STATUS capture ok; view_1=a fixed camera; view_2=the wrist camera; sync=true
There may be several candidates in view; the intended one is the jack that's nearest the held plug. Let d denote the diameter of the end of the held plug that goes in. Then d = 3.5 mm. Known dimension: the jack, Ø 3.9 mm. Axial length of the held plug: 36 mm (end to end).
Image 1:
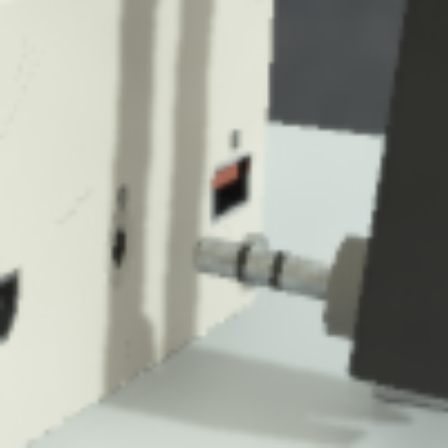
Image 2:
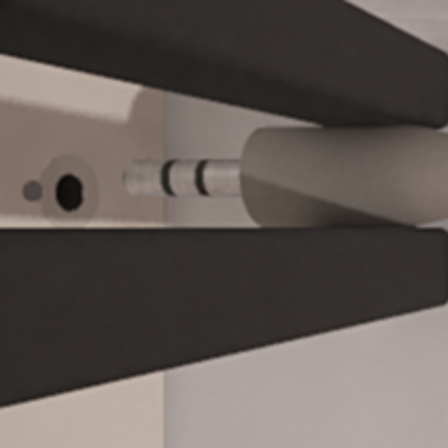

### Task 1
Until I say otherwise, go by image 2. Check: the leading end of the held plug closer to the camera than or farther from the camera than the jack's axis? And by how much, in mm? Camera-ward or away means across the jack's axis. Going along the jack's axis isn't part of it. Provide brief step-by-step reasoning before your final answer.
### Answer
Image 2: tip at (131, 178), jack at (69, 192)
Image 1: tip at (198, 252), jack at (118, 247)
Let g be the gap along the axis, d the offset away from image 2's camera, and s the offset downward in image 2
s ≈ -1.3 mm
In image 2 it looks 5.4 mm out along the axis: 0.73 g + 0.68 d + 0.01 s = 5.4
In image 1 it looks -0.4 mm across the axis (down is positive): 0.97 d + 0.26 s = -0.4
Solving: g = 7.5 mm, d = -0.1 mm
So: 0.1 mm closer
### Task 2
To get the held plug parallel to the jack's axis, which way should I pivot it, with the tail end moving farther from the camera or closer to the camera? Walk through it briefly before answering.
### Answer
Tip at (131, 178)
30 mm back along its center line: (426, 175)
If it were straight, that would be at (413, 173)
The difference has a component of 14.7 px farther from the camera
At about 4.88 px/mm, that's 14.7 / 4.88 = 3.0 mm
Its tail end leans asin(3.0 / 30) = 6° that way, so its tip points closer to the camera
So: Closer
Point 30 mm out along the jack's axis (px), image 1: (426, 284)
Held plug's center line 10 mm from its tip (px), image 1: (299, 275)
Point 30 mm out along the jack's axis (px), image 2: (340, 189)
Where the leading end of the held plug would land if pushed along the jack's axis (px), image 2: (68, 179)
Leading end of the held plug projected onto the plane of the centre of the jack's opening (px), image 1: (123, 243)
